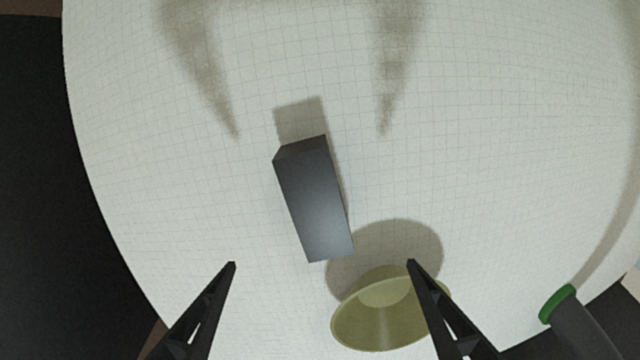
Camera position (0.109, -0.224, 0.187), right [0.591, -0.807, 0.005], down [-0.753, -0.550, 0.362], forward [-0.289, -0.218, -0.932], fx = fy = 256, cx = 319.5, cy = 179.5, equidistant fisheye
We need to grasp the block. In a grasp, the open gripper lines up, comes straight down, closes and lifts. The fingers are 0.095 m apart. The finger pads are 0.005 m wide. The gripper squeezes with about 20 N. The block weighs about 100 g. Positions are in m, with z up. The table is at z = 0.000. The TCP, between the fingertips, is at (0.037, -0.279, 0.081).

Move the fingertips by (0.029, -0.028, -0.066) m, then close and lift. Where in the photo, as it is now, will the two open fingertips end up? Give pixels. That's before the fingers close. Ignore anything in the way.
(310, 202) and (430, 198)

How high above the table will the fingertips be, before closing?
0.015 m

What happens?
A finger hits the block on the way in.

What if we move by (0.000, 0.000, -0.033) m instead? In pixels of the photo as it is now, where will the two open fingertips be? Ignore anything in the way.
(248, 233) and (392, 231)

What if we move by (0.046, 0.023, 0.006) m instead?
(232, 184) and (443, 181)
